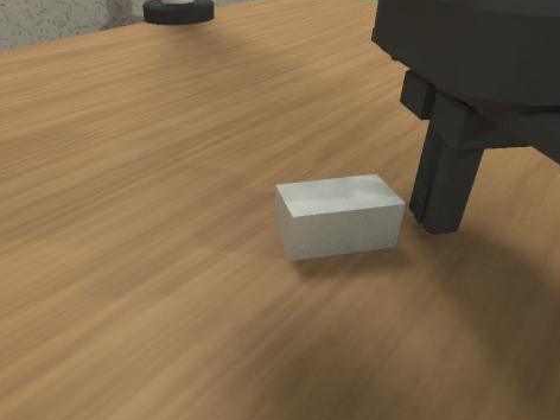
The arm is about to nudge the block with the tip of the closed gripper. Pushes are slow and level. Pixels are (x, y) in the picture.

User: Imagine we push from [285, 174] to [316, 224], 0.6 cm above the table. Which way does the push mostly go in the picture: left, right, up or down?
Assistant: down

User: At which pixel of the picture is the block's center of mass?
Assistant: [334, 215]

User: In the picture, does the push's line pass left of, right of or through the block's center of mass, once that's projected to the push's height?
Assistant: Left of it

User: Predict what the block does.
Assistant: It slides, and turns counterclockwise by about 40° (seen from above).
